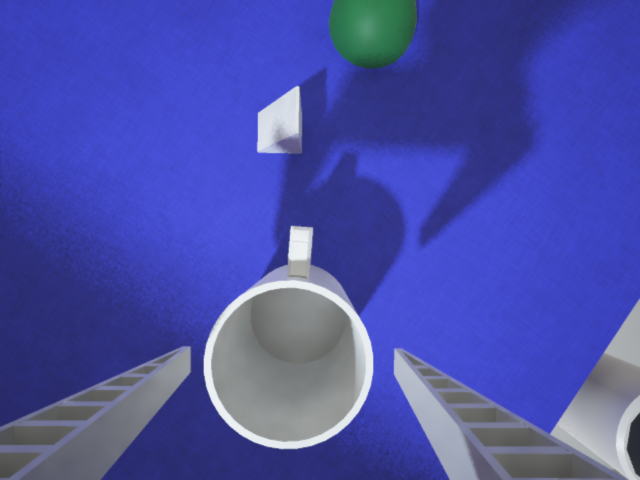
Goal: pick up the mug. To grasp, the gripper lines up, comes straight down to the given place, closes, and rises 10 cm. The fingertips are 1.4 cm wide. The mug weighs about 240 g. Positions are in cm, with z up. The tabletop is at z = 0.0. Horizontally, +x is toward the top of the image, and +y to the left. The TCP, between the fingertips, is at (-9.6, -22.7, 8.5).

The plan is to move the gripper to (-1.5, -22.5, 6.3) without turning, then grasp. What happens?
The fingers miss it, and close on air.
